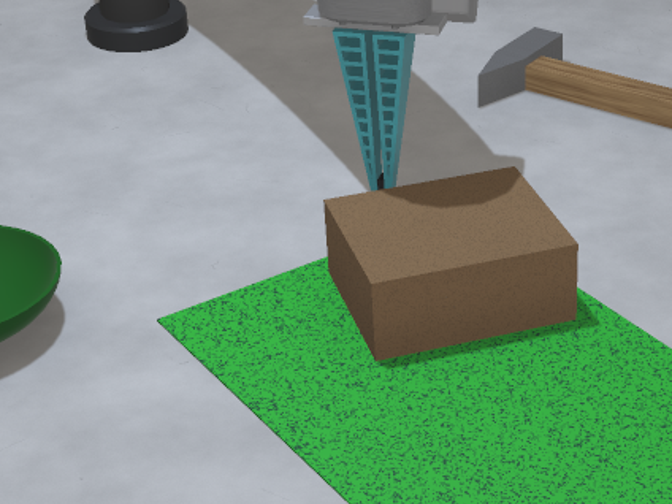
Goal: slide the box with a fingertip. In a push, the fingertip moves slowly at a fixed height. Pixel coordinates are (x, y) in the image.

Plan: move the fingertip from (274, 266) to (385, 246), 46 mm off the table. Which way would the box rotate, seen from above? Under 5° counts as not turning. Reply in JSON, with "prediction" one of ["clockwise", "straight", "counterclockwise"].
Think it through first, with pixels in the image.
In the image, it goes mostly right.
The center of mass is at (448, 258). Projected to the push's height, it's at (447, 234).
The push's line passes through the center of mass.
Pushing right, through the center of mass, slides it with almost no turn.
Answer: {"prediction": "straight"}
